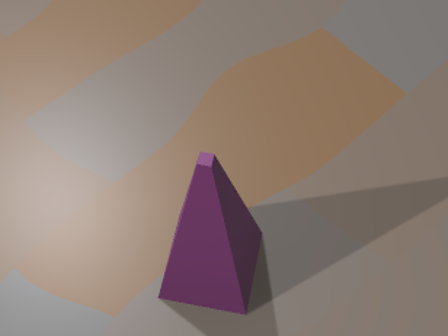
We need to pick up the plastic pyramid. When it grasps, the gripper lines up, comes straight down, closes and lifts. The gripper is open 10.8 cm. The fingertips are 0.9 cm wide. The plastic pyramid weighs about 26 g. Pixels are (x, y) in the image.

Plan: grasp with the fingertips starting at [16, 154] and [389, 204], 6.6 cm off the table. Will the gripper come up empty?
No
